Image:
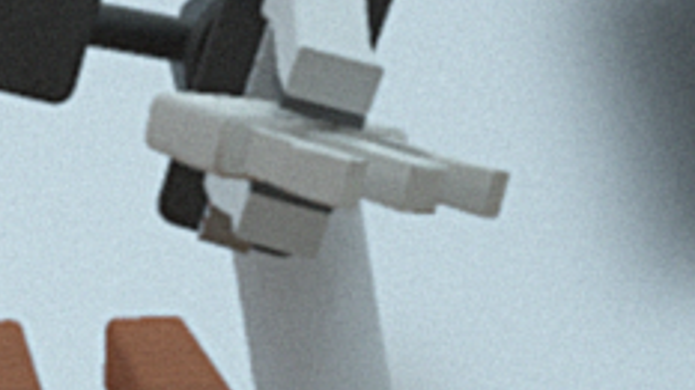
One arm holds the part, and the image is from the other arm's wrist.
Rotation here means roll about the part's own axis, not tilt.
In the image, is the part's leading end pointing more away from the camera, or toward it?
toward

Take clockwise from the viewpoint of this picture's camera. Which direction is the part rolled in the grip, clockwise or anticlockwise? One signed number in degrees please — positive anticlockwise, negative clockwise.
+5.1

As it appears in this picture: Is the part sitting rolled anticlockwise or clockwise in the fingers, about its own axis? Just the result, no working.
anticlockwise
